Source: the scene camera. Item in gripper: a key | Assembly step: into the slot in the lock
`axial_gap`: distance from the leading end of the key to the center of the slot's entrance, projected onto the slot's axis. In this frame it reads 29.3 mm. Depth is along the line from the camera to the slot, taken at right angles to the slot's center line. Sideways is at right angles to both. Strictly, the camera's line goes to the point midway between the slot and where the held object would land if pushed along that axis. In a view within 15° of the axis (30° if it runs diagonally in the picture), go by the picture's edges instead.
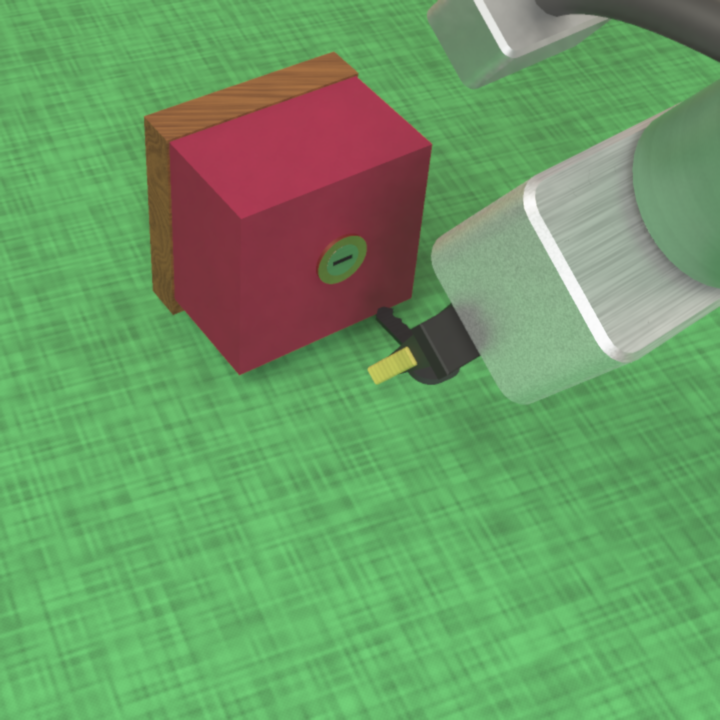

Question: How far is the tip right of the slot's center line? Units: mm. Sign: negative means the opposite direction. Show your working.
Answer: Tip at [380, 309], slot at [342, 260]
Gap along the axis ≈ 29.3 mm
Pushed straight in, it lands at [336, 263]
Its miss has a component of 7.2 px left
Scale that way ≈ 2.59 px/mm
Offset = 7.2 / 2.59 = 2.8 mm
So: -2.8
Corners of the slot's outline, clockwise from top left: [333, 262], [352, 253], [352, 258], [332, 266]
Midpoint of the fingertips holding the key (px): [412, 354]
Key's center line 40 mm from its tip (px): [445, 376]
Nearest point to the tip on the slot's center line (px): [387, 305]
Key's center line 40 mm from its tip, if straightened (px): [445, 376]
